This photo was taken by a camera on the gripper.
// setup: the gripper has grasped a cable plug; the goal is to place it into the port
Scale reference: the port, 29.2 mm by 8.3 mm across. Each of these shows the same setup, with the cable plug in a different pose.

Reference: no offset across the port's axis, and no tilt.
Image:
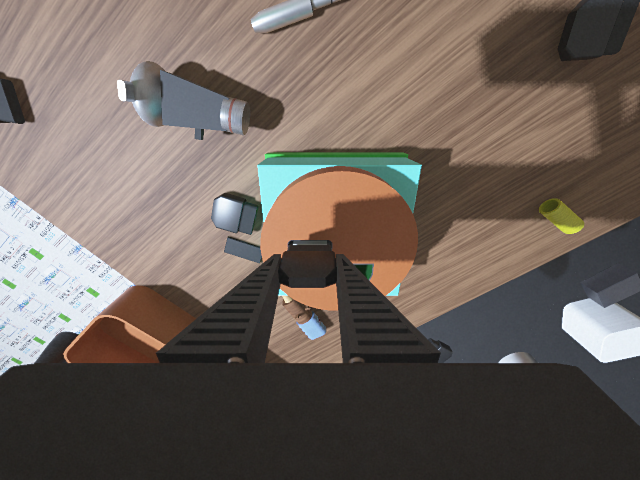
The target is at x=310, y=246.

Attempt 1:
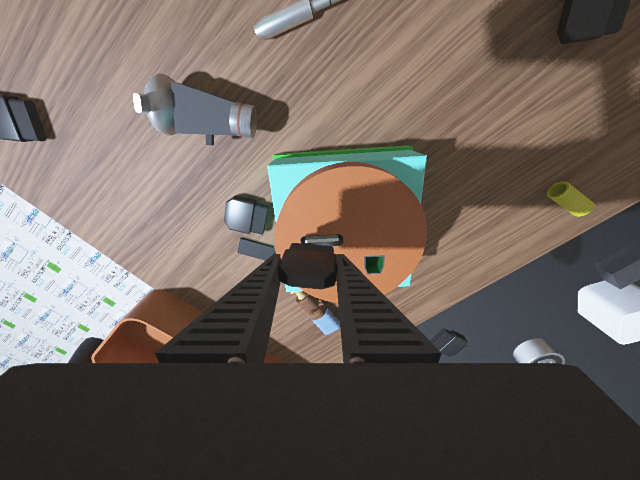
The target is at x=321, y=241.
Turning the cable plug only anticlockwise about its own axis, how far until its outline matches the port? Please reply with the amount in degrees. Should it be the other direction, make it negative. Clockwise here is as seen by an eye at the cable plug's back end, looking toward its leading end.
7
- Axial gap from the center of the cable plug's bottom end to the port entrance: 11 mm

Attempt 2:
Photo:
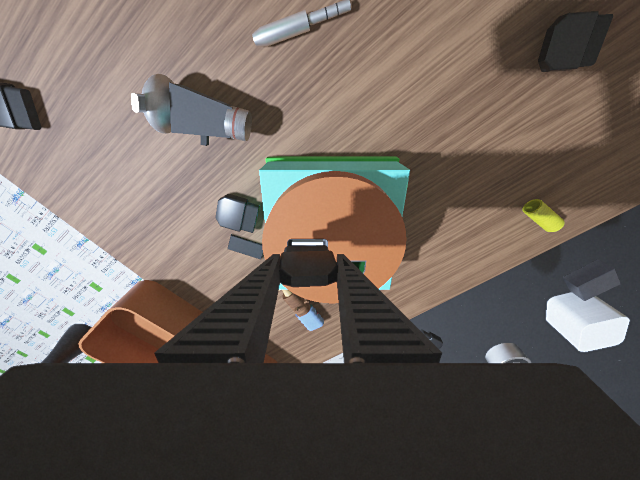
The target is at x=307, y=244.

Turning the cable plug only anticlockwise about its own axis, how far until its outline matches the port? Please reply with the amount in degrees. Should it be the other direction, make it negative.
1
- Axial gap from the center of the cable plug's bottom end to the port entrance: 19 mm

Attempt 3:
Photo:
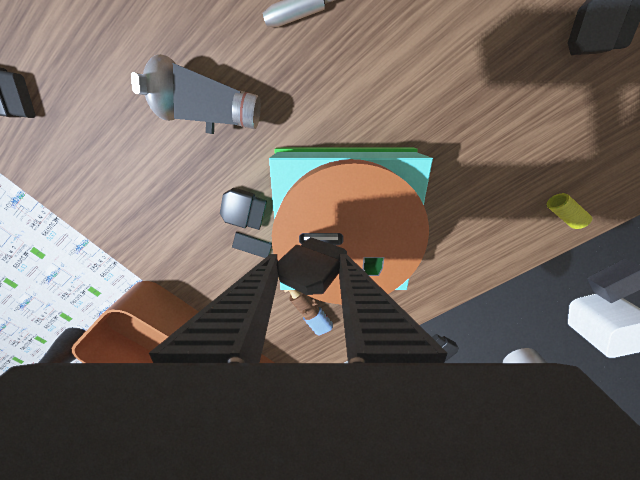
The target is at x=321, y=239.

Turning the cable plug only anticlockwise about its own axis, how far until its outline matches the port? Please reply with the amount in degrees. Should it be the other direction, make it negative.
0
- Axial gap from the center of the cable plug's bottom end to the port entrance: 11 mm

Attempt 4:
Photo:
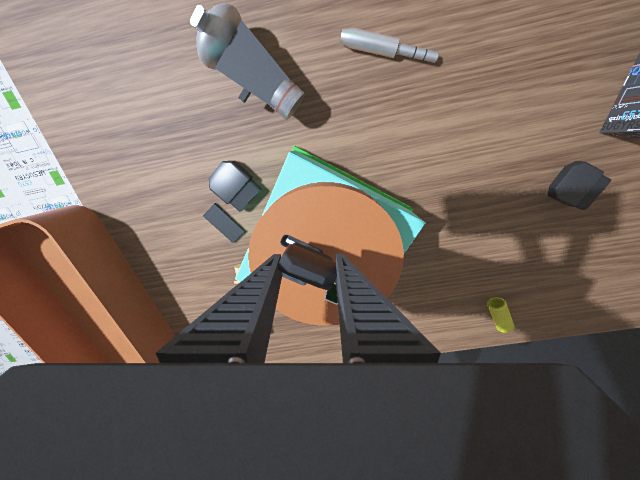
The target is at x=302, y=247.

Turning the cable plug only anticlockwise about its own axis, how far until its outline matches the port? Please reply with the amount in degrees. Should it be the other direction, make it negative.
-4
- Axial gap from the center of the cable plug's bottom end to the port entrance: 3 mm

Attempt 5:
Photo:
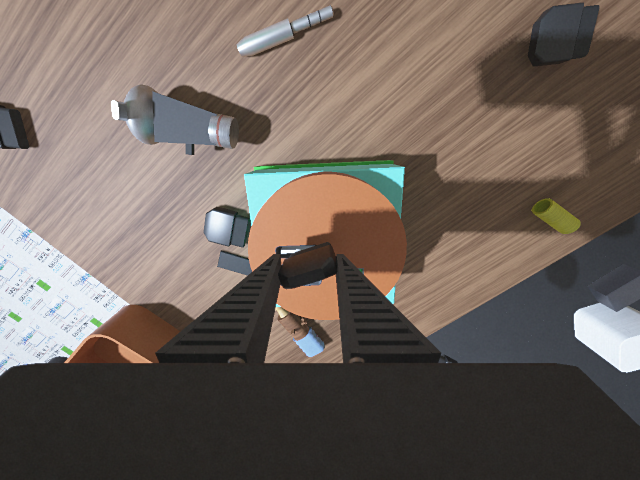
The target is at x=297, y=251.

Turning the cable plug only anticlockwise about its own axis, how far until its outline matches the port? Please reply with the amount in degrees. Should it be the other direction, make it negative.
-17
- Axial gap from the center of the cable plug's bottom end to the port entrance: 2 mm

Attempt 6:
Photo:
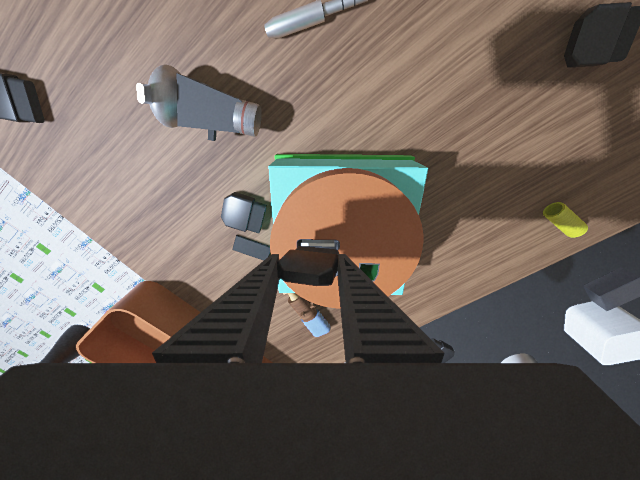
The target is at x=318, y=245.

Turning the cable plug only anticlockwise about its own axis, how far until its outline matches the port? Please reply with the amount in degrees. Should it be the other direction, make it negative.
-1
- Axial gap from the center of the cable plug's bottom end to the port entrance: 10 mm

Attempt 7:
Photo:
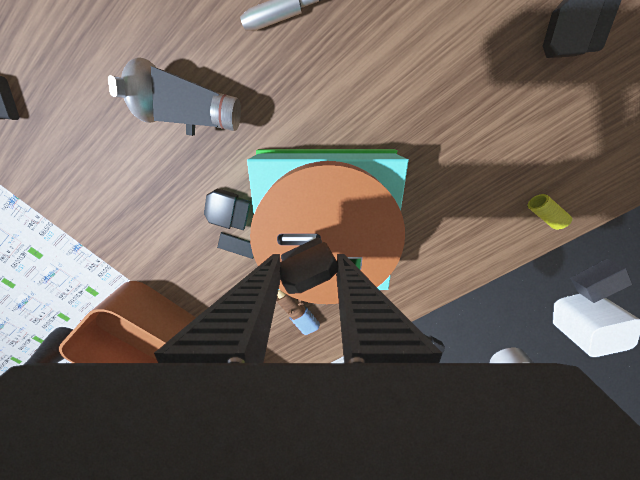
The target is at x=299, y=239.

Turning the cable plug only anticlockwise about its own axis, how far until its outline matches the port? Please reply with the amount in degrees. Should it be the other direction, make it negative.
-21
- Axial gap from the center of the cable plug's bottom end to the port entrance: 10 mm
